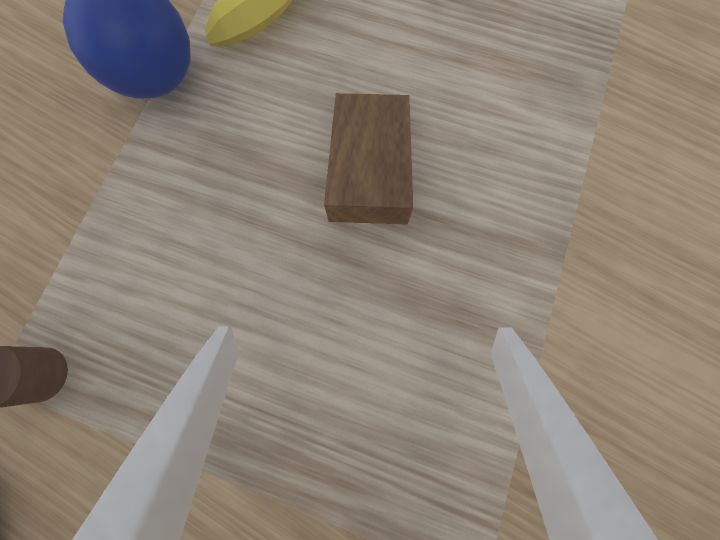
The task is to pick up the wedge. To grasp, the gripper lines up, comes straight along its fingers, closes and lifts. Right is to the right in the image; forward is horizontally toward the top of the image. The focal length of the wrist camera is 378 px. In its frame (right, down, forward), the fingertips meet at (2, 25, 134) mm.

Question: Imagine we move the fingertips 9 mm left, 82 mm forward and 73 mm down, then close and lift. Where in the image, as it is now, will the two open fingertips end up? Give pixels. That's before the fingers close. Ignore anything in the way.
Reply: (270, 205) and (425, 205)

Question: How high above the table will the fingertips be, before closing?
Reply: 9 mm

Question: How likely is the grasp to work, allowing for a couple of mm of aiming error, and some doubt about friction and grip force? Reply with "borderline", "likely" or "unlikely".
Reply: likely
